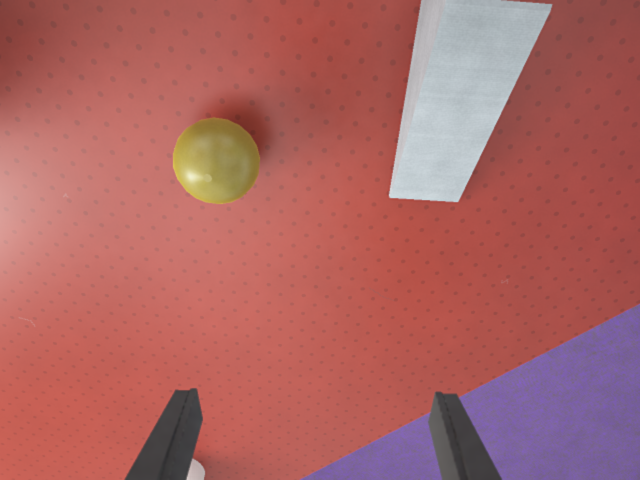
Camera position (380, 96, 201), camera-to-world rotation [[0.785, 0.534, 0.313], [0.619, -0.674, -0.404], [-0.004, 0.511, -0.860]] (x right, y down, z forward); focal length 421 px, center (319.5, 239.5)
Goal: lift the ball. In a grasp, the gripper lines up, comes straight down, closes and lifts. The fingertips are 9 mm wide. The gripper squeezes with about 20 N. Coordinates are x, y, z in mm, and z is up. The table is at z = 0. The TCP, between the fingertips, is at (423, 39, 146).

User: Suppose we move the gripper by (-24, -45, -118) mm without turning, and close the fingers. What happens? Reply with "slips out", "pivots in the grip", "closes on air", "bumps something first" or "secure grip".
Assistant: closes on air
